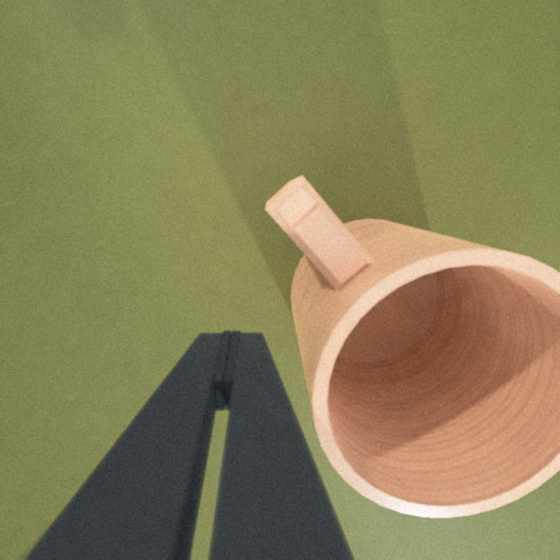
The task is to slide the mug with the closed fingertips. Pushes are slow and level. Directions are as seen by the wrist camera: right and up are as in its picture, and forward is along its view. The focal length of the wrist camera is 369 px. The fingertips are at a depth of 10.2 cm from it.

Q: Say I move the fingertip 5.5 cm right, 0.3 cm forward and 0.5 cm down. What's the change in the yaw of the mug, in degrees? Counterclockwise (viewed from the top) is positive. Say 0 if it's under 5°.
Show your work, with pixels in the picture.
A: The push goes from [232, 344] to [429, 359].
In the picture, it goes mostly right.
The center of mass is at [382, 311]. Projected to the push's height, it's at [416, 347].
The push's line passes below the center of mass.
Pushing right, below the center of mass, turns it counterclockwise.
Answer: 11

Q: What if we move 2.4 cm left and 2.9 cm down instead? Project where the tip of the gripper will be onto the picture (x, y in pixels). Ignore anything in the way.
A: [144, 449]

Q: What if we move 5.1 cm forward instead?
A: [248, 323]

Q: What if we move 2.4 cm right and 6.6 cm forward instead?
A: [304, 319]

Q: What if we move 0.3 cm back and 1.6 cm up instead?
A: [230, 287]

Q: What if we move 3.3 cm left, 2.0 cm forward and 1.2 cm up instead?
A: [140, 297]

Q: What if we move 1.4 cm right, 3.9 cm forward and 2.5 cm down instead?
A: [282, 390]
